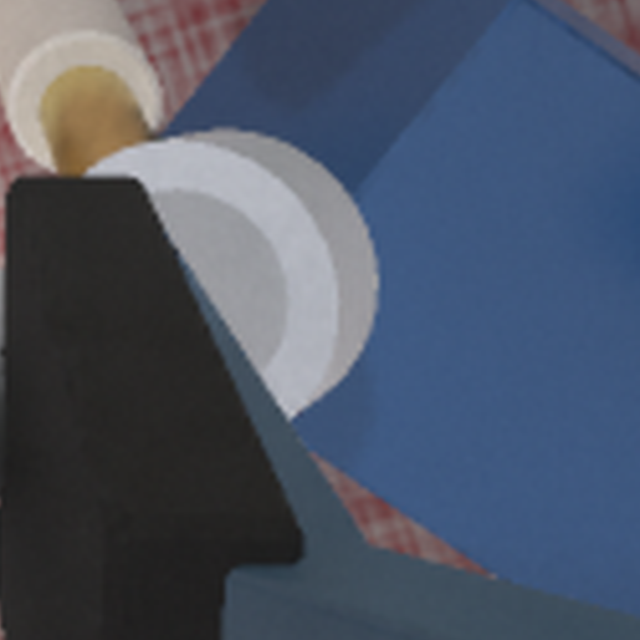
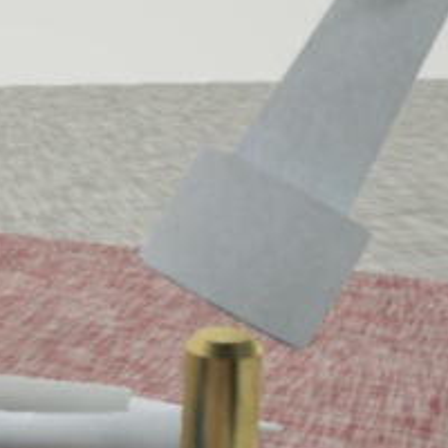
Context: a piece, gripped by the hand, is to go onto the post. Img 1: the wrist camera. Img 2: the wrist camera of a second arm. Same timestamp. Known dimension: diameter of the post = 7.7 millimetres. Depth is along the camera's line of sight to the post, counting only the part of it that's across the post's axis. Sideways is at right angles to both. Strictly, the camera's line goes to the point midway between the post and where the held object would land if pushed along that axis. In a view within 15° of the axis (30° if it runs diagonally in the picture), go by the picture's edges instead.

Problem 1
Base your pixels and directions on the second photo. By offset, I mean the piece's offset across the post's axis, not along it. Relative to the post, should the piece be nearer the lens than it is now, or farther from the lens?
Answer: Farther

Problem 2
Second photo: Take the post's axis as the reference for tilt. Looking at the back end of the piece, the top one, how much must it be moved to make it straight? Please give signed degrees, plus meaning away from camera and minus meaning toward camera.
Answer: -14°

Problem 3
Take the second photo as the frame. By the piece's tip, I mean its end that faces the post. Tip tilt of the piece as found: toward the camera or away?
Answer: As found, the tip is tilted 14° toward the camera.

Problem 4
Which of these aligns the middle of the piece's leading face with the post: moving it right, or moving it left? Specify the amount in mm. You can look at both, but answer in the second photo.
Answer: right, 0.7 mm

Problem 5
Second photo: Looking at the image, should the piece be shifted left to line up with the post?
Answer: No

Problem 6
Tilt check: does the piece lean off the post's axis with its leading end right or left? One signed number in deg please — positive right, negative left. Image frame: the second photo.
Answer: -27

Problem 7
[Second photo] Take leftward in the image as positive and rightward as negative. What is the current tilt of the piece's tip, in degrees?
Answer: 27°

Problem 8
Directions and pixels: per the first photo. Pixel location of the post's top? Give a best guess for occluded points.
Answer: (155, 271)

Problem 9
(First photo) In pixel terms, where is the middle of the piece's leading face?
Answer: (233, 271)

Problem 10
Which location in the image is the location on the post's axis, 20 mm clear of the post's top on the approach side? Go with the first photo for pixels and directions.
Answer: (216, 415)

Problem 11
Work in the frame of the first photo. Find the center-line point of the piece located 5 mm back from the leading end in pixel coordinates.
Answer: (213, 280)

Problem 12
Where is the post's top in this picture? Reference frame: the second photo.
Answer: (224, 334)

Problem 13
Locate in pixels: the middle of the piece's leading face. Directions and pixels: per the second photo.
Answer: (219, 304)

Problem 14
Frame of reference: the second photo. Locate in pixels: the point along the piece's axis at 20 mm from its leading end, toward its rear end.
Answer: (328, 116)

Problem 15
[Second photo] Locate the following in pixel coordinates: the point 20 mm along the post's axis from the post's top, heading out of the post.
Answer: (235, 132)

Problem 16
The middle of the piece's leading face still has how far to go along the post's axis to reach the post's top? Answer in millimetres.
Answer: 4.4 mm

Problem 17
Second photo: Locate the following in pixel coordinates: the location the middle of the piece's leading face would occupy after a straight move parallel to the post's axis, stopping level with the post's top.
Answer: (216, 348)

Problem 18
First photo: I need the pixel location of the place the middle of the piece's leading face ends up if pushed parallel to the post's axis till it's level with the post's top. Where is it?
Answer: (219, 244)
